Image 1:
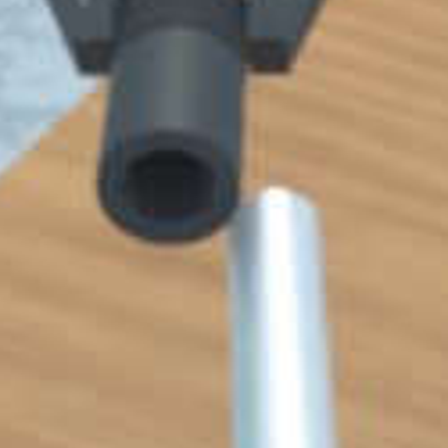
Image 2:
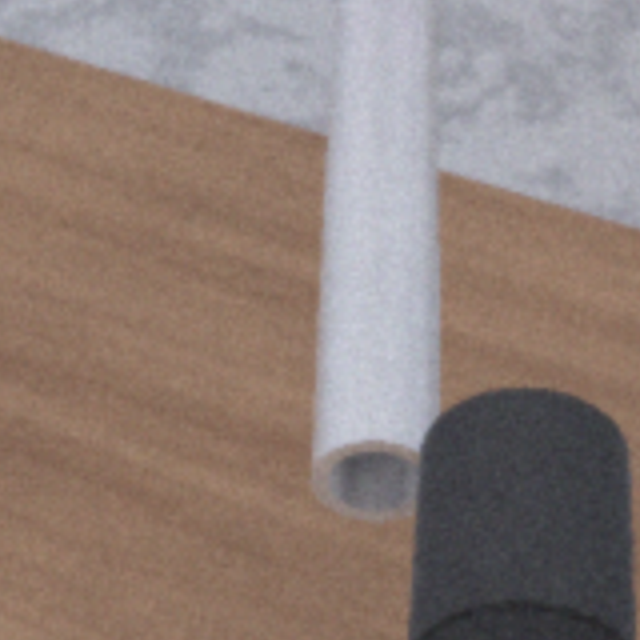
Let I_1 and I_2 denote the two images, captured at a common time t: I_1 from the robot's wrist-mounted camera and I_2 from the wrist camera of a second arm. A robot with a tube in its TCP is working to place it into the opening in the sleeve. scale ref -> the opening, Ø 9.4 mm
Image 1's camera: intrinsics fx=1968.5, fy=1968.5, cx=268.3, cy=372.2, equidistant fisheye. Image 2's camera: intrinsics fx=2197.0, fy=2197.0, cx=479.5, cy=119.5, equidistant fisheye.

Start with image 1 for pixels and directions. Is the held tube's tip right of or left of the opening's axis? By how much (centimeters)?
1.08 cm right
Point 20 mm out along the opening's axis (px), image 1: (156, 321)
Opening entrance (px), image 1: (168, 189)
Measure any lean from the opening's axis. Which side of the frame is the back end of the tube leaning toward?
Right
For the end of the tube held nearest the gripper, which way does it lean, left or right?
right
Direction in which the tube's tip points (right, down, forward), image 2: [0.02, 0.66, -0.75]
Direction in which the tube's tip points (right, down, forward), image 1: [-0.02, -0.62, 0.78]
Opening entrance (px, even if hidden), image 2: (524, 462)
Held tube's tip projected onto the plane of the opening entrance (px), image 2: (374, 497)
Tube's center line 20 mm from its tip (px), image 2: (379, 279)
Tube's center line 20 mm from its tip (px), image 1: (281, 352)
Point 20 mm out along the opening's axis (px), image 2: (527, 270)
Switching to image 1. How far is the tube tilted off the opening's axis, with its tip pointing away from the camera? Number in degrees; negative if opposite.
4
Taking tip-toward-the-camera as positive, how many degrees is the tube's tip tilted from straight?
-4 degrees
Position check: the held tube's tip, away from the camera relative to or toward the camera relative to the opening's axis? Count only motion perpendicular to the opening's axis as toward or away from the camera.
Away
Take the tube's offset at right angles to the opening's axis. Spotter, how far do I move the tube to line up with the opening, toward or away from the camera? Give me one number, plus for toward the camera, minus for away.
+3.1 mm
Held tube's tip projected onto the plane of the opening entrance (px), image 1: (275, 219)
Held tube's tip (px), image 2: (375, 481)
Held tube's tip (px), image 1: (275, 228)
